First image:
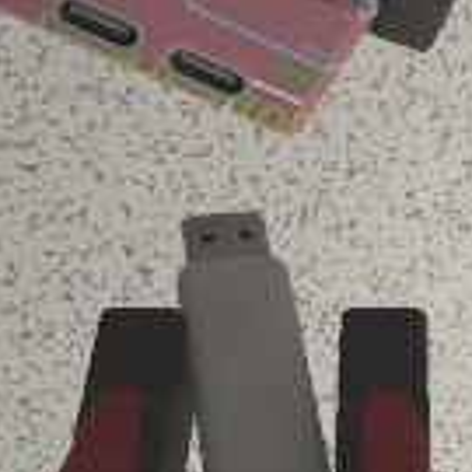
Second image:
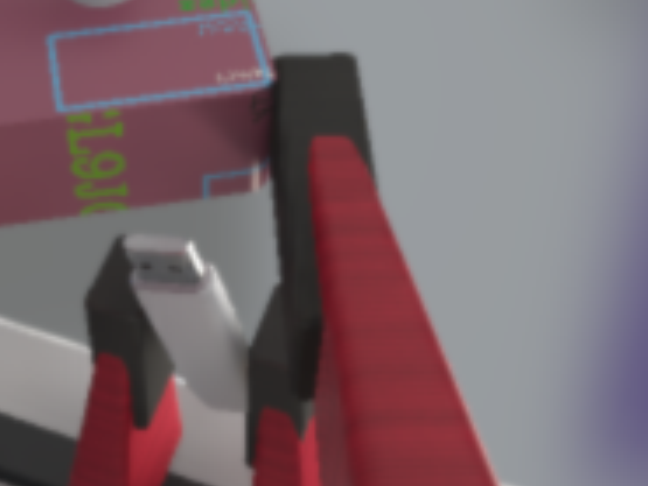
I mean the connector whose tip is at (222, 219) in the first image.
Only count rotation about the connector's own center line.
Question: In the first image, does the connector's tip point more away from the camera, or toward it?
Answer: Away
